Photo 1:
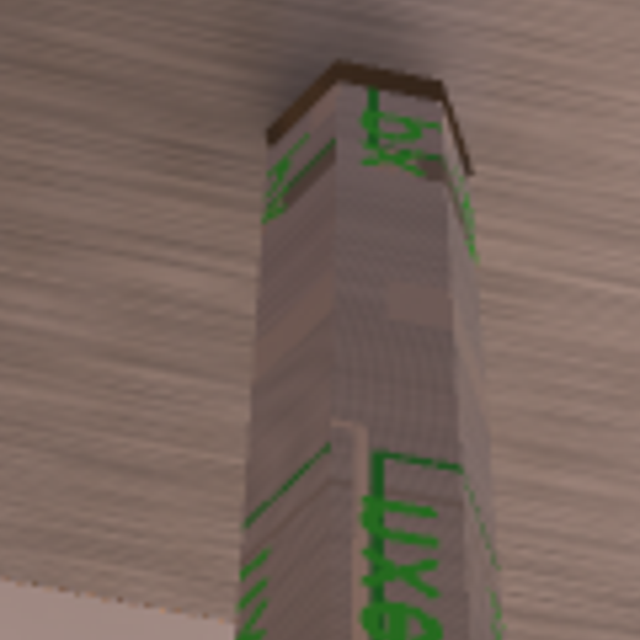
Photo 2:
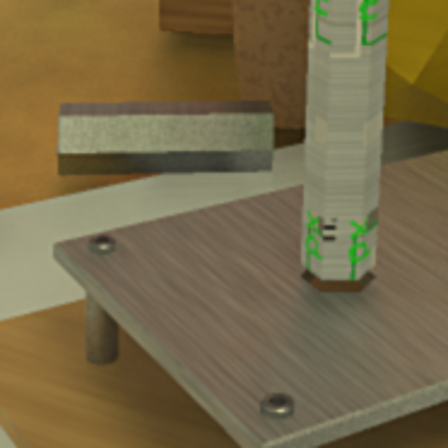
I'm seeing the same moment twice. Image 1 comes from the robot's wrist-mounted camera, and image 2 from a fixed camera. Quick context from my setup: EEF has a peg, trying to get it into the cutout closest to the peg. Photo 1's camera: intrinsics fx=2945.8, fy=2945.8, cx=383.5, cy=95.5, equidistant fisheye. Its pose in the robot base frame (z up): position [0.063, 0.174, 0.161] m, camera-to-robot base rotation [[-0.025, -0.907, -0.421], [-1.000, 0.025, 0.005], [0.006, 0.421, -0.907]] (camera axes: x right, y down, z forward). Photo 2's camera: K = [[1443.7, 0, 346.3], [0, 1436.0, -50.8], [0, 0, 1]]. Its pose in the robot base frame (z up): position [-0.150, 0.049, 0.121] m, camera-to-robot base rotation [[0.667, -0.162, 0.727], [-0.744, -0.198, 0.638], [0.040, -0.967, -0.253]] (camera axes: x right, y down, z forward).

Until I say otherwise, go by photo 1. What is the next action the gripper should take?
It's lined up and straight, so push it straight in.
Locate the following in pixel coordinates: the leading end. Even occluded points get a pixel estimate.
[369, 170]
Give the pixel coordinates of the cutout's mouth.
[369, 153]
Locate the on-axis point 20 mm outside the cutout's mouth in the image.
[370, 341]
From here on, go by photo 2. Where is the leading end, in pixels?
[338, 265]
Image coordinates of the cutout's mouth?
[338, 276]
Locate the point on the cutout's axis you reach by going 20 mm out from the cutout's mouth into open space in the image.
[343, 149]
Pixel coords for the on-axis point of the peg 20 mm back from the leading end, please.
[343, 137]
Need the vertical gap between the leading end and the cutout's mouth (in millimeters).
1.8 mm
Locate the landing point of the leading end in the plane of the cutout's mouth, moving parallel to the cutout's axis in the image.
[337, 276]
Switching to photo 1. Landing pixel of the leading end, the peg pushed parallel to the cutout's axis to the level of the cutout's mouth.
[369, 155]
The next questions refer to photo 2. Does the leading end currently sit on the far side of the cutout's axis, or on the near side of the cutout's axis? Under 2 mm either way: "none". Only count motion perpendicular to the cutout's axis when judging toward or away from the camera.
none
